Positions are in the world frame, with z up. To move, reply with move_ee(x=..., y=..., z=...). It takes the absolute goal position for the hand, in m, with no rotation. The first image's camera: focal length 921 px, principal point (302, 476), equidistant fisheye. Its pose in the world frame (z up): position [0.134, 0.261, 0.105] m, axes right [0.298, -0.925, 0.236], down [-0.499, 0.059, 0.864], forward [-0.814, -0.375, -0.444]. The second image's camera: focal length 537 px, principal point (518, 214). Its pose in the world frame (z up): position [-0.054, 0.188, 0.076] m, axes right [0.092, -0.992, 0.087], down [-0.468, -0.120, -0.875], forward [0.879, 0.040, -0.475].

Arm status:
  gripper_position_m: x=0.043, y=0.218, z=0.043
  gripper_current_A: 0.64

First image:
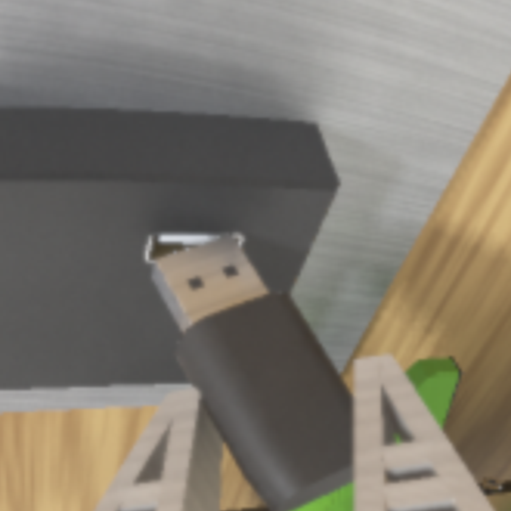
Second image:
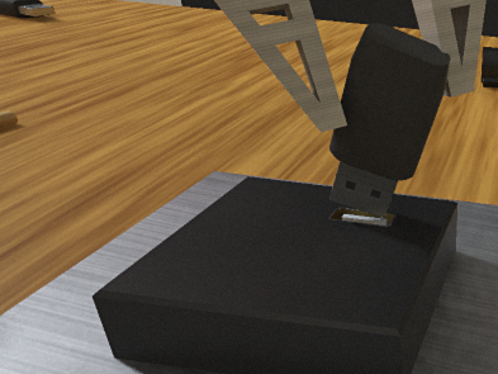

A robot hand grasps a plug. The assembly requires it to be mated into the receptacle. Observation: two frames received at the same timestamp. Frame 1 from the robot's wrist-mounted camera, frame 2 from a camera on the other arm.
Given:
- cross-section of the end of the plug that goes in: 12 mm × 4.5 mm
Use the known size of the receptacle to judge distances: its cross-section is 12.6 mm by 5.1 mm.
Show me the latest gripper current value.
0.64 A

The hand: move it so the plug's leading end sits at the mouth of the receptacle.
move_ee(x=0.042, y=0.217, z=0.041)

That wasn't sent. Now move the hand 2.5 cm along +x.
move_ee(x=0.068, y=0.218, z=0.043)
